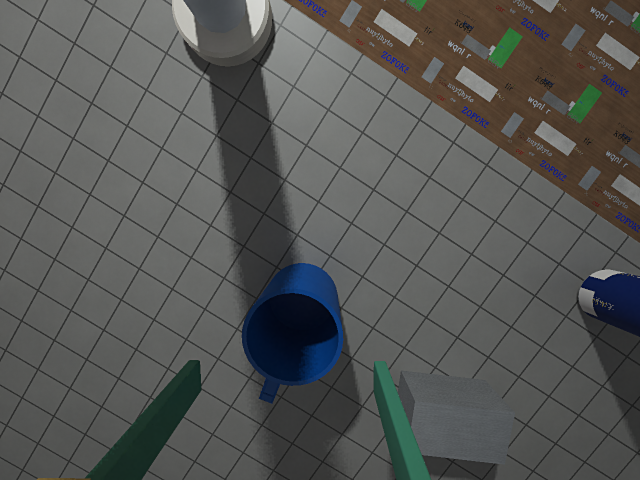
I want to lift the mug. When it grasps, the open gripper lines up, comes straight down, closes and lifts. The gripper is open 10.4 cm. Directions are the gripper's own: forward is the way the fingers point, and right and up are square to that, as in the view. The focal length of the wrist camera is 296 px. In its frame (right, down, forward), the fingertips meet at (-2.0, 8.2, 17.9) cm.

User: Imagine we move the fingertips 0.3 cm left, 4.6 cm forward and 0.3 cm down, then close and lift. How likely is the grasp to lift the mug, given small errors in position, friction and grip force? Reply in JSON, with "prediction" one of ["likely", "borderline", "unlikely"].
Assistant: {"prediction": "borderline"}

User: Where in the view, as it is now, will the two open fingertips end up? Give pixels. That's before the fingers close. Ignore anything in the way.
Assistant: (222, 343) and (359, 344)

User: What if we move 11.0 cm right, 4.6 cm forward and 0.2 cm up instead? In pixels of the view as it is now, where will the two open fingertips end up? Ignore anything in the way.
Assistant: (371, 338) and (510, 339)

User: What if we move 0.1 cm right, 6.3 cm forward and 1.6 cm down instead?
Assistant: (234, 349) and (361, 350)
